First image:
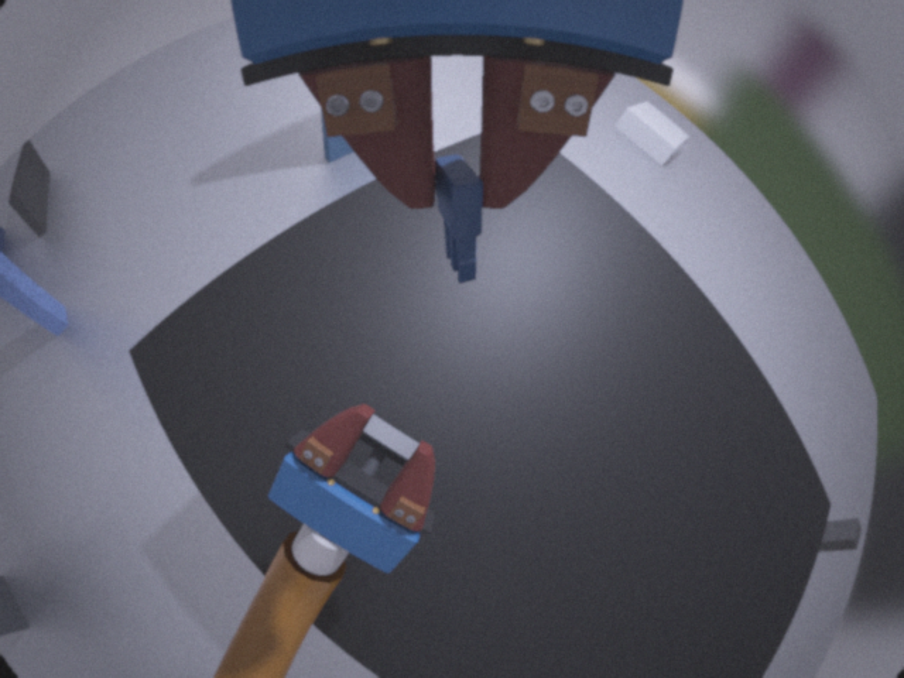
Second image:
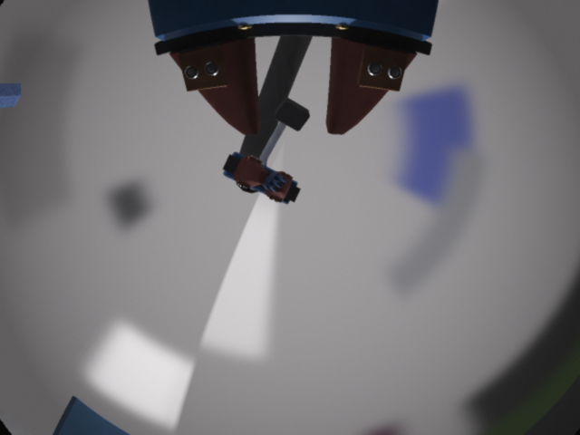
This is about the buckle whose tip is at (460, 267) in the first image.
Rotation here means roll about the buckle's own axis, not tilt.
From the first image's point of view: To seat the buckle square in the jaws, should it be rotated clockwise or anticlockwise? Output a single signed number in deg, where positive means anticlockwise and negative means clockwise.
-19.2

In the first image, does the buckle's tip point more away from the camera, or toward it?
Away

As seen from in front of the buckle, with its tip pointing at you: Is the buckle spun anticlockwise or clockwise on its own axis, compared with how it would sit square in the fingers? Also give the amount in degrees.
Clockwise, 19.2°

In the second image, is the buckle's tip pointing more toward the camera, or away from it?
Toward

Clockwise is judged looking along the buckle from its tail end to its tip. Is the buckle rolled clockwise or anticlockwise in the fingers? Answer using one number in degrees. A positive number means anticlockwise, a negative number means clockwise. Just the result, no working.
+19.2
